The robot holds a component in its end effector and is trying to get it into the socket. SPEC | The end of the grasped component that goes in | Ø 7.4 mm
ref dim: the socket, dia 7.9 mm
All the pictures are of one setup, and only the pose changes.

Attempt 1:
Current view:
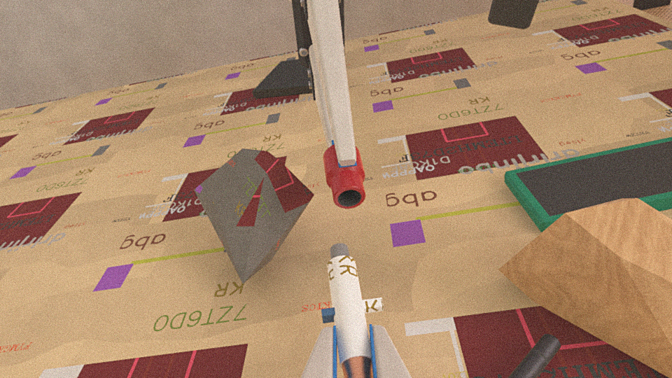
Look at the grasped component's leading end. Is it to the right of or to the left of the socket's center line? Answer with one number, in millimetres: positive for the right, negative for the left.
-7
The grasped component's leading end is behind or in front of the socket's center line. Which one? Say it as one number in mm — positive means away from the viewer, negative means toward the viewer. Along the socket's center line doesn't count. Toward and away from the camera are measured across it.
26
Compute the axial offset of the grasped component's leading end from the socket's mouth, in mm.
2

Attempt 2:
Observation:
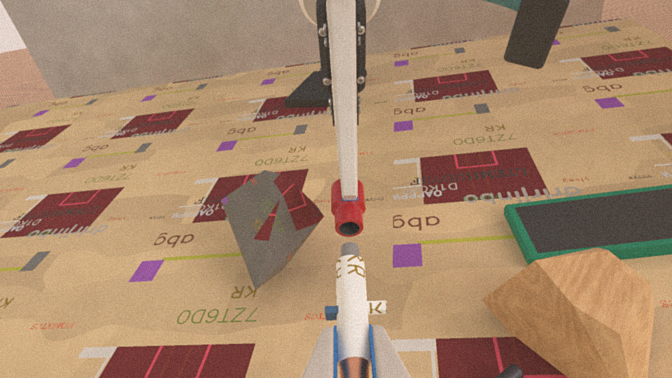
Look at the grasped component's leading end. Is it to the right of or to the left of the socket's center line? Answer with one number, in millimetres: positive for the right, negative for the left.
0
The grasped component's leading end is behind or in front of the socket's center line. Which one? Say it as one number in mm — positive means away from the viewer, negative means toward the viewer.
0
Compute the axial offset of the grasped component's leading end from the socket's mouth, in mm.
9

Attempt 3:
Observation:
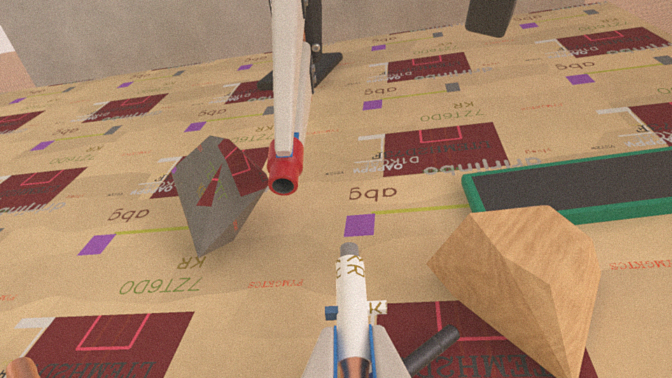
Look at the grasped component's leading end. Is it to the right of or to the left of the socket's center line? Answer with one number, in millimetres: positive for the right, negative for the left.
27
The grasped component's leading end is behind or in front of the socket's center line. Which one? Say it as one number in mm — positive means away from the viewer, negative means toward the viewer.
16
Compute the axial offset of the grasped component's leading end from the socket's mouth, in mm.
17

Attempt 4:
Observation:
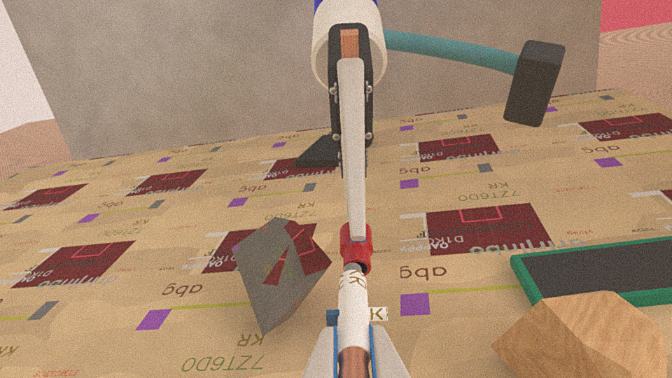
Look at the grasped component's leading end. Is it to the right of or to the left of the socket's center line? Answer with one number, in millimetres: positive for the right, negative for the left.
-2
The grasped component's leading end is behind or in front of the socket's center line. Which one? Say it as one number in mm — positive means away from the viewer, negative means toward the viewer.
-3
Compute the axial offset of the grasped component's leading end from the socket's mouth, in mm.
3

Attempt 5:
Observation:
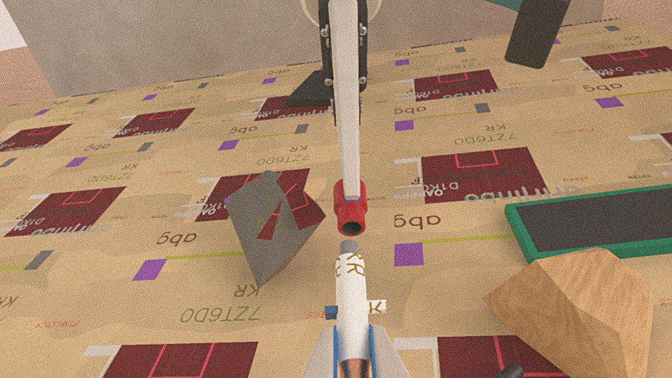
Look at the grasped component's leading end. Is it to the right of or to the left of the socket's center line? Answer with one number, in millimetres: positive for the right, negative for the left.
-1
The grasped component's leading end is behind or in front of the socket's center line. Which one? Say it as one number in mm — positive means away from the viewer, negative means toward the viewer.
-3
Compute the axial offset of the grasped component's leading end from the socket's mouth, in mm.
11

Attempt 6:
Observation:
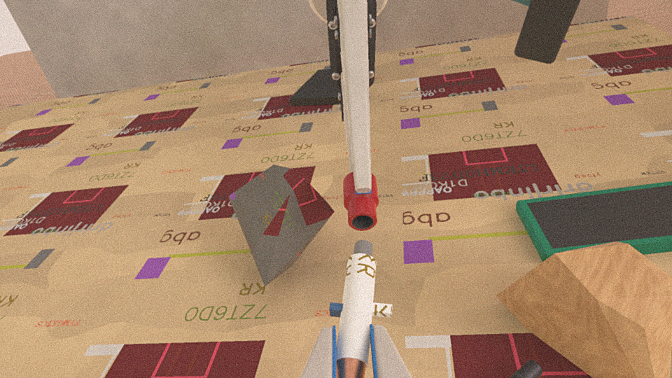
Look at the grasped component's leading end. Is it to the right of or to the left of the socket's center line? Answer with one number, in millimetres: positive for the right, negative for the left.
0
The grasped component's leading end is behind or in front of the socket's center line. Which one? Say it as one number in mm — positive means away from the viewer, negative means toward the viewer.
3
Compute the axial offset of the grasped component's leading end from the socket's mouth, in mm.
9

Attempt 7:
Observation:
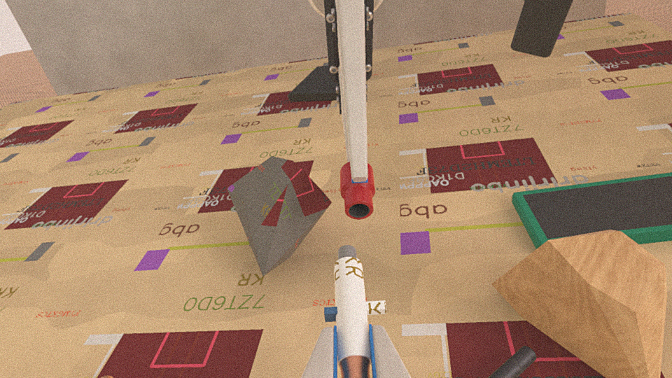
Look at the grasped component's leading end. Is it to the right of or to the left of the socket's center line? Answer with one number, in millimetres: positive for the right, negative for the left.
-6
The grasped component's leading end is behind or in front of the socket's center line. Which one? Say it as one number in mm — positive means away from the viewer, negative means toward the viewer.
8
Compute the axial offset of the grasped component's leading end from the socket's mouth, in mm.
14

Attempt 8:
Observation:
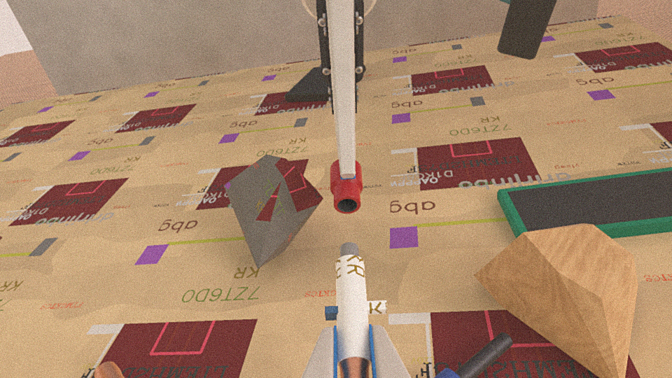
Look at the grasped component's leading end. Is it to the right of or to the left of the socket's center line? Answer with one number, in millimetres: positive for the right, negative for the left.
0
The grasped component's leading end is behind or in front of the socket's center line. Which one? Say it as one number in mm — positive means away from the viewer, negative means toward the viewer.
0
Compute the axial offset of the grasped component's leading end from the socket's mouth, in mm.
23
